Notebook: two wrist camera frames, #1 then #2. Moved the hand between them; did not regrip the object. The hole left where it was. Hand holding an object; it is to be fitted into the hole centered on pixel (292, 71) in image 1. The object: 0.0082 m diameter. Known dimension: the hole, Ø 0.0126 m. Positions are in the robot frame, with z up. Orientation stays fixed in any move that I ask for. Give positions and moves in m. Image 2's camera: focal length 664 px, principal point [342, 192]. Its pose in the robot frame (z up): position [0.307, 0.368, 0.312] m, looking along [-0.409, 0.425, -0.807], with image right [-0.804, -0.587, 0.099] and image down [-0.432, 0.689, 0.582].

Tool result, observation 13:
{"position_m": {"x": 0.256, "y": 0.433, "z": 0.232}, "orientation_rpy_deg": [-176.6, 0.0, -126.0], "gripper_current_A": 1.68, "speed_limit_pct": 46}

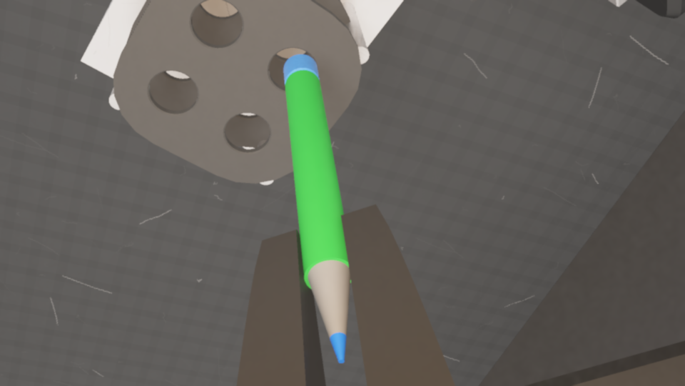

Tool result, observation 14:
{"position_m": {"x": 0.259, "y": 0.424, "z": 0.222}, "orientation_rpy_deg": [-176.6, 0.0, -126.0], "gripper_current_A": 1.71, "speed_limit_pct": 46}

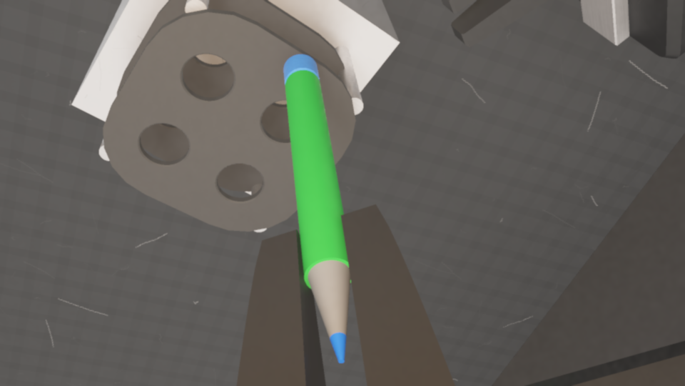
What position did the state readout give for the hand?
{"x": 0.259, "y": 0.424, "z": 0.222}
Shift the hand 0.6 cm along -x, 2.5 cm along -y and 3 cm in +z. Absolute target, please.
{"x": 0.253, "y": 0.399, "z": 0.252}
